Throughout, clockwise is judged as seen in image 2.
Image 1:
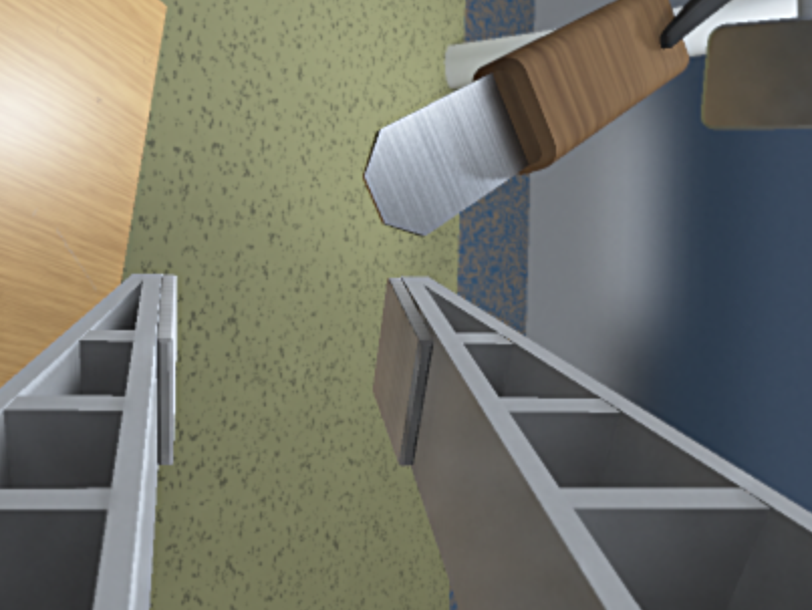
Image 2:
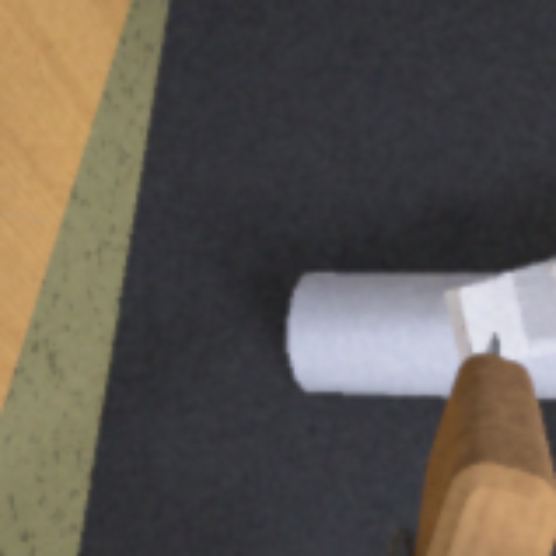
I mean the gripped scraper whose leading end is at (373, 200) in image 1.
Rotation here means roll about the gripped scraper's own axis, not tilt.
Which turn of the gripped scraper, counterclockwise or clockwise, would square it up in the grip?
counterclockwise

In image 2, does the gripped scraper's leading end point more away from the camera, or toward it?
away
